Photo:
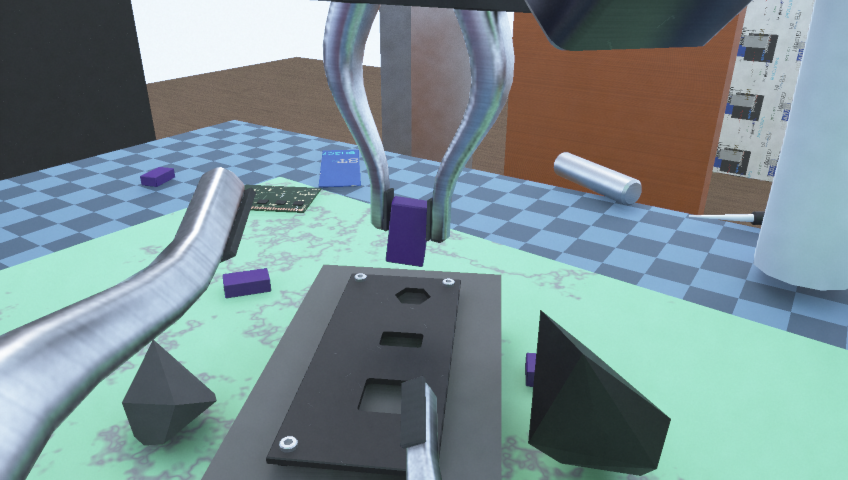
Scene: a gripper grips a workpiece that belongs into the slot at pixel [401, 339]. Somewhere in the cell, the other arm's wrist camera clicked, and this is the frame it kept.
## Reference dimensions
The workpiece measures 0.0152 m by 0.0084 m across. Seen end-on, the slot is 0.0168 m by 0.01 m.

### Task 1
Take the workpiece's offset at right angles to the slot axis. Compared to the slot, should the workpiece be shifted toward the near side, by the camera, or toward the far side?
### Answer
Toward the near side, 15 mm.
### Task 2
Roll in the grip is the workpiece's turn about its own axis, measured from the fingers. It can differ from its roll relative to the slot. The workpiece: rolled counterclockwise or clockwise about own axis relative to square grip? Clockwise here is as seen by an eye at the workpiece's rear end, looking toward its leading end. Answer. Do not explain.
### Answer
Counterclockwise
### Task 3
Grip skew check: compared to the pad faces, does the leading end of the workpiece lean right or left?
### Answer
Left
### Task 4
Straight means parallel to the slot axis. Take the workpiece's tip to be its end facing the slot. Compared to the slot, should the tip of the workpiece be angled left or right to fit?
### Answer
Right.
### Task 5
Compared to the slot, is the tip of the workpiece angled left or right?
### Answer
Left.
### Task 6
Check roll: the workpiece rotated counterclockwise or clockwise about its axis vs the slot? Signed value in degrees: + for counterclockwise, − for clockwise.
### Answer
2
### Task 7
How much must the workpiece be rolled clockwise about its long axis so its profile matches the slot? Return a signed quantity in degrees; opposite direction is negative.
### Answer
2
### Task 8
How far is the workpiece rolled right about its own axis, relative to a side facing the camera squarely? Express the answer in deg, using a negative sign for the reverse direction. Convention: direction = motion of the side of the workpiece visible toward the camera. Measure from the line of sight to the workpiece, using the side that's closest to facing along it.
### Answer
-3
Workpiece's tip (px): x=405, y=260
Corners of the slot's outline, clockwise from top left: x=382, y=331, x=423, y=333, x=421, y=348, x=378, y=345
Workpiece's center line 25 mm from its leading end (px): x=412, y=203
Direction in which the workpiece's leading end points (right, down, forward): [-0.12, 0.89, 0.44]
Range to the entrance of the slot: 25.1 cm
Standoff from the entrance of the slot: 2.8 cm
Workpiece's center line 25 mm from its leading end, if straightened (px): x=404, y=202
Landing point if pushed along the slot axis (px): x=405, y=319
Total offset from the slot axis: 1.5 cm
